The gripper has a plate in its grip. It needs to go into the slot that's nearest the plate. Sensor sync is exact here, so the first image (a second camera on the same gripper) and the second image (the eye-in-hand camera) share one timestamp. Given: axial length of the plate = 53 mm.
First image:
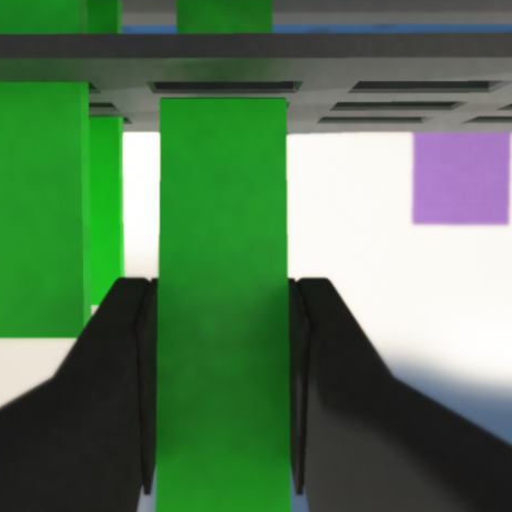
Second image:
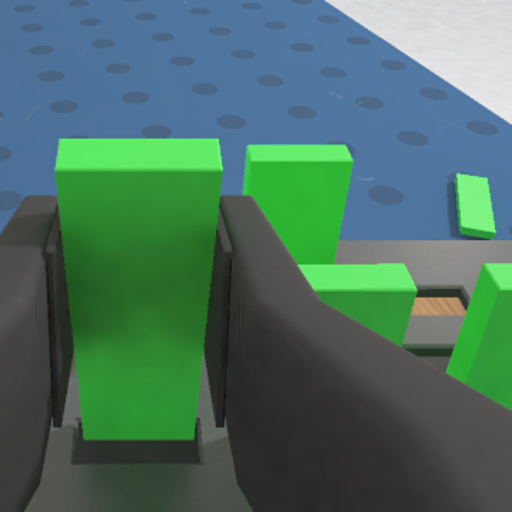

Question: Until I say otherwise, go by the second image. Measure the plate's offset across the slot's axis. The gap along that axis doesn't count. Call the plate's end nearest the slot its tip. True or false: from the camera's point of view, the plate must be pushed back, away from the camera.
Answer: False
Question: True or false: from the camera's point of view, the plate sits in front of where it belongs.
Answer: False
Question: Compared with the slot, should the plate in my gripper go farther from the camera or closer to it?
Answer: It should go closer to the camera.
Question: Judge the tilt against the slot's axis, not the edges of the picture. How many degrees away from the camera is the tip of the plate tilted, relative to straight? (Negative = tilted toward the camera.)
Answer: 9°
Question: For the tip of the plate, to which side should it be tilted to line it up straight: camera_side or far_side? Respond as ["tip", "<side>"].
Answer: ["tip", "camera_side"]
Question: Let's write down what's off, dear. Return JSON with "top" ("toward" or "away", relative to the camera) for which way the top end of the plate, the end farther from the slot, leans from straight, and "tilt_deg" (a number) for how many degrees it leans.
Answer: {"top": "toward", "tilt_deg": 9}
